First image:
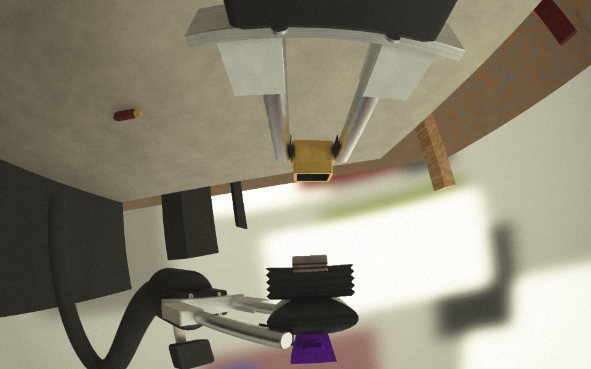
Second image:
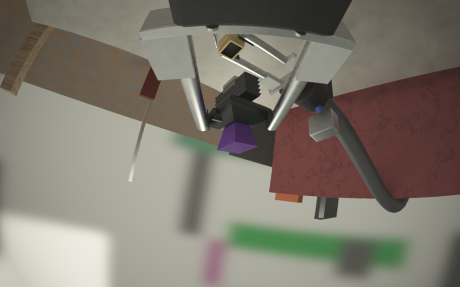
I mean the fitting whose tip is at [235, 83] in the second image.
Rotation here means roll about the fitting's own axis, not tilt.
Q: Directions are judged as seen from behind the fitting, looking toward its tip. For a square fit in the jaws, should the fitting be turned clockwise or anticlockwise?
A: Anticlockwise
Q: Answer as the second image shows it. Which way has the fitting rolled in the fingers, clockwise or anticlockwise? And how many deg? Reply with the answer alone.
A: 31.7 degrees clockwise
